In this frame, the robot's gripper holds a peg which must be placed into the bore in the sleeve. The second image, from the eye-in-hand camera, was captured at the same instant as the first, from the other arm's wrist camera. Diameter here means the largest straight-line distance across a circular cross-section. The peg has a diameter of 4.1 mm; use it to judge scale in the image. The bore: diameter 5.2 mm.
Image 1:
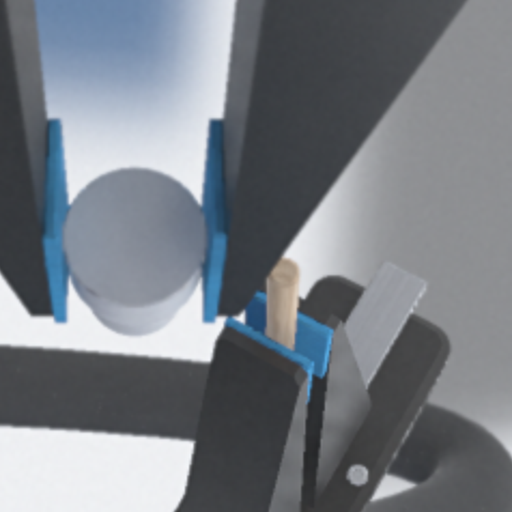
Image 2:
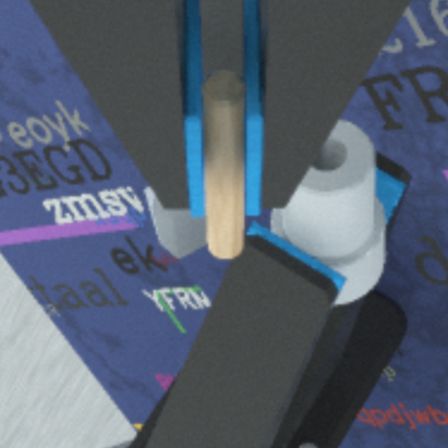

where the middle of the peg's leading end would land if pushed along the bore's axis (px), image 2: (227, 257)

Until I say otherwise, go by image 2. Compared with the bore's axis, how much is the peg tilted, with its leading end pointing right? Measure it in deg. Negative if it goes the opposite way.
-4

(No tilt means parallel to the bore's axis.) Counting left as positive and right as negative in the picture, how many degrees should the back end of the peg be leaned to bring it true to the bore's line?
4°
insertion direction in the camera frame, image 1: [0.00, -0.22, -0.98]
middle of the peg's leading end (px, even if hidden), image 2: (225, 244)
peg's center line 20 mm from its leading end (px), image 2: (224, 164)

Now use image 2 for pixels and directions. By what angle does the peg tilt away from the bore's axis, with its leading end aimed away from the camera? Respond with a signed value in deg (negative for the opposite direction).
+9
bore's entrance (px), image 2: (326, 154)
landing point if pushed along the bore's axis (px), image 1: (286, 265)
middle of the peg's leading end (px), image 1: (283, 271)
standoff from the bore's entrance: 2.7 mm

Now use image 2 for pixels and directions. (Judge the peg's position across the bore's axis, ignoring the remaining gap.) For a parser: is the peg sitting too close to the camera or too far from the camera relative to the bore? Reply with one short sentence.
It is too close to the camera.

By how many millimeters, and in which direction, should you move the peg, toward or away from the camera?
13.7 mm away from the camera
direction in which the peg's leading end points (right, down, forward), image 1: [-0.09, -0.36, -0.93]
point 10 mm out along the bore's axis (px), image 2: (324, 102)
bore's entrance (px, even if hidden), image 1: (135, 289)

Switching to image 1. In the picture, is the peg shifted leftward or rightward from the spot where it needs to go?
It's shifted rightward.

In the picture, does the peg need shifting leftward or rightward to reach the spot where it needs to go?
It needs shifting leftward.
